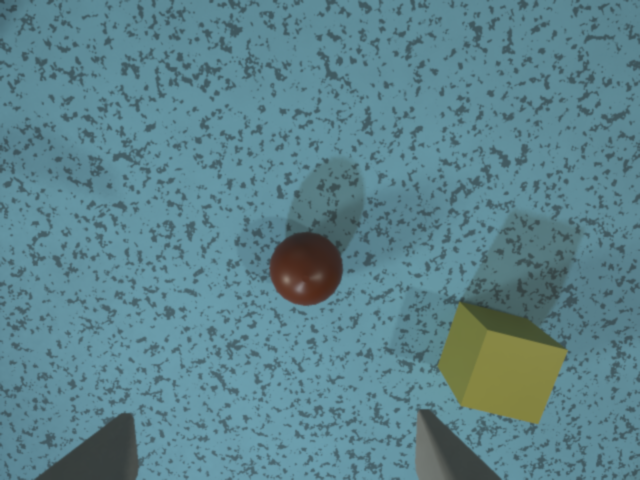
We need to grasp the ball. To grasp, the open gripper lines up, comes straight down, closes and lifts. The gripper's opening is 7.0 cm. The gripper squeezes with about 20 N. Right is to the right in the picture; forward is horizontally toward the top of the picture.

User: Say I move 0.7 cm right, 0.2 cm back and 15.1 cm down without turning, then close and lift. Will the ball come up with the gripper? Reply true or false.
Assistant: false

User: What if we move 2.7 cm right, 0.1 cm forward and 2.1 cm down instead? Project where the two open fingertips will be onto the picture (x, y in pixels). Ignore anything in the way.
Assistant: (256, 392) and (490, 389)
